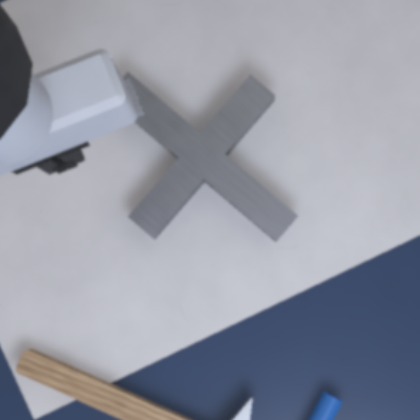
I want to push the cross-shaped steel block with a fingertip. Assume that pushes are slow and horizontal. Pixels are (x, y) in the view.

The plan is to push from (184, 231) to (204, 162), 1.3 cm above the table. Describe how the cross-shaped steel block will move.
It slides along with almost no turn.
